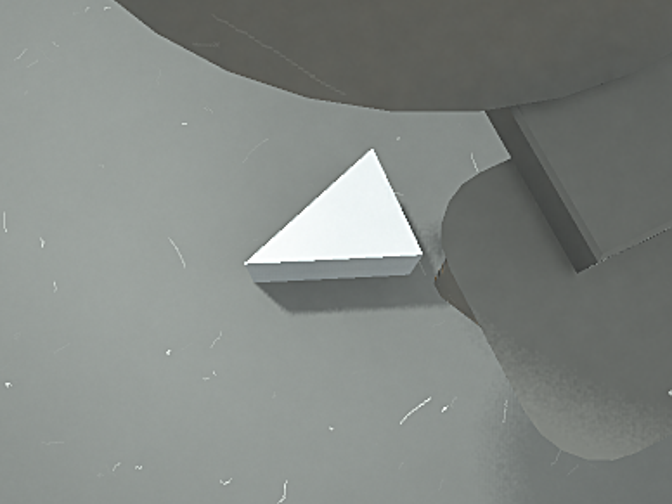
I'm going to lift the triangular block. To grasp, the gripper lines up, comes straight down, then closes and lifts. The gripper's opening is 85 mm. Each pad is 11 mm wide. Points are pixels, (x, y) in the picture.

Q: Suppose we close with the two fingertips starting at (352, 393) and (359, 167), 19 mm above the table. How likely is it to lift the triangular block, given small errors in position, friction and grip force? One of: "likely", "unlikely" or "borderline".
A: borderline
